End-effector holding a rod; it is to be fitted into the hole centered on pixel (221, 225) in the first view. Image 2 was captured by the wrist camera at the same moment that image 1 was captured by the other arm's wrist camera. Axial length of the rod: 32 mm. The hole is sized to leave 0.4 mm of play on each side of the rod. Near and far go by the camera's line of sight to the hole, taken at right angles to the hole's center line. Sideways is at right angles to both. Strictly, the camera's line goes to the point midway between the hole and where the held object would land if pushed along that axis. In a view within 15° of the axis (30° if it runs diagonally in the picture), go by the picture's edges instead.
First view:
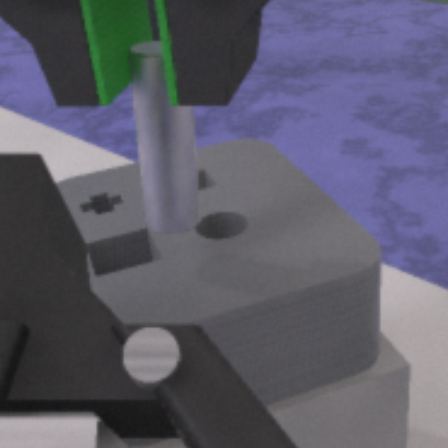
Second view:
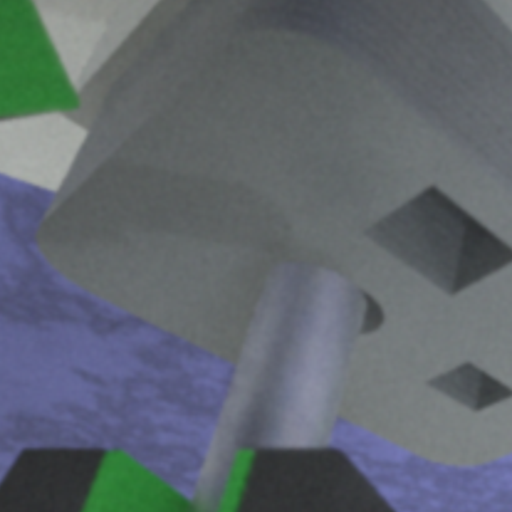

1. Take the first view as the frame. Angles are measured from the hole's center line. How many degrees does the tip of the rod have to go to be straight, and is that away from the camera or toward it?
2°, away from the camera
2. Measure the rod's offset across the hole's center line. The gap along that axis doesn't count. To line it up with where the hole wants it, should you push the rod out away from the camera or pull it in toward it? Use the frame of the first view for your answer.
Push out
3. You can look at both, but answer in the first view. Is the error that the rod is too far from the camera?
No
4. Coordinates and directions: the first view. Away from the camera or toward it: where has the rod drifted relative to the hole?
Toward it
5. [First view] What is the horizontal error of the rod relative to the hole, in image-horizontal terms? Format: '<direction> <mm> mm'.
left 9 mm
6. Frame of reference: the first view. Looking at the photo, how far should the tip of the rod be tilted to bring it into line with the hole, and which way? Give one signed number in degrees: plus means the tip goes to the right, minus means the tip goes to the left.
3°
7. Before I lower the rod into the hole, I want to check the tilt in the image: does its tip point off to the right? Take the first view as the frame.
No
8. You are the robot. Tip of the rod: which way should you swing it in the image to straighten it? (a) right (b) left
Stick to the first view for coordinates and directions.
a
